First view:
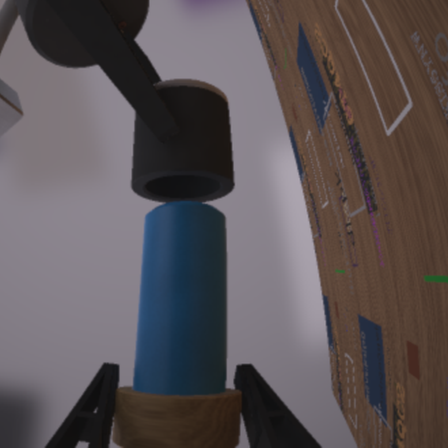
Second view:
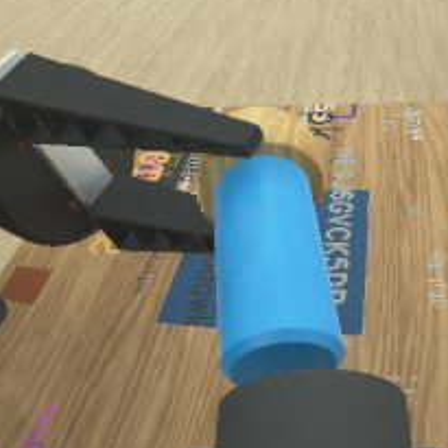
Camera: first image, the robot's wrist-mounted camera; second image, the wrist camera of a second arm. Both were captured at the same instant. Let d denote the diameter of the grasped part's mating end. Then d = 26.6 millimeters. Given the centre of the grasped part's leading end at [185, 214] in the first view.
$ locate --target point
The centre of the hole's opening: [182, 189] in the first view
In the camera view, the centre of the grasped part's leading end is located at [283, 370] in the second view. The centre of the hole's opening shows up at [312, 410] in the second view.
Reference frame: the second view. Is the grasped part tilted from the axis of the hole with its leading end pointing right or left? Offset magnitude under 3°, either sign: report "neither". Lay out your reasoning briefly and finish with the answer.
Leading end at [283, 370]
50 mm back along its center line: [263, 208]
If it were straight, that would be at [284, 203]
The difference has a component of 21.1 px left
At about 3.76 px/mm, that's 21.1 / 3.76 = 5.6 mm
Its back end leans asin(5.6 / 50) = 6° that way, so its leading end points right
=> right

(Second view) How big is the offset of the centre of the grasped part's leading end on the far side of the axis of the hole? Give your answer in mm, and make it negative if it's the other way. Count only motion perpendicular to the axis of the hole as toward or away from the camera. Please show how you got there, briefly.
The second view: leading end at [283, 370], hole at [312, 410]
The first view: leading end at [185, 214], hole at [182, 189]
Let g be the gap along the axis, d the offset away from the second view's camera, and s the offset to the right in the second view
s ≈ -5.8 mm
In the second view it looks 9.0 mm out along the axis: 0.91 g - 0.42 d - 0.01 s = 9.0
In the first view it looks 0.8 mm across the axis (right is positive): 0.96 d + 0.29 s = 0.8
Solving: g = 11.0 mm, d = 2.6 mm
=> 2.6

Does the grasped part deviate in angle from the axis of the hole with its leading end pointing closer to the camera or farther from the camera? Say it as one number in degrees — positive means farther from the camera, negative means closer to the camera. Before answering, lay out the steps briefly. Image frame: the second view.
Leading end at [283, 370]
50 mm back along its center line: [263, 208]
If it were straight, that would be at [284, 203]
The difference has a component of 3.4 px farther from the camera
At about 2.6 px/mm, that's 3.4 / 2.6 = 1.3 mm
Its back end leans asin(1.3 / 50) = 1° that way, so its leading end points closer to the camera
=> -1

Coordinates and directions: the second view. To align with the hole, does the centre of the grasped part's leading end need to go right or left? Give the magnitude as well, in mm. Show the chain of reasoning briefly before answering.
Leading end at [283, 370], hole at [312, 410]
Gap along the axis ≈ 11.0 mm
Pushed straight in, it lands at [282, 416]
Its miss has a component of 29.6 px left
Scale that way ≈ 5.11 px/mm
Offset = 29.6 / 5.11 = 5.8 mm
=> 5.8 mm right
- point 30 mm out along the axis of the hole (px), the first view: [181, 274]
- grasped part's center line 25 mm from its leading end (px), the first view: [183, 289]
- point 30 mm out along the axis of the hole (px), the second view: [309, 291]
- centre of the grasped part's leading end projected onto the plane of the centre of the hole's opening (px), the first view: [185, 183]

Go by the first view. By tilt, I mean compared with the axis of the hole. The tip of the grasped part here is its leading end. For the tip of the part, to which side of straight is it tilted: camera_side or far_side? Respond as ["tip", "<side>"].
["tip", "far_side"]

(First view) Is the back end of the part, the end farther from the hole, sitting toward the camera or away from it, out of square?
Toward the camera

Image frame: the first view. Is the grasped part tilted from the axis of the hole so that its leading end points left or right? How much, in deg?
0°
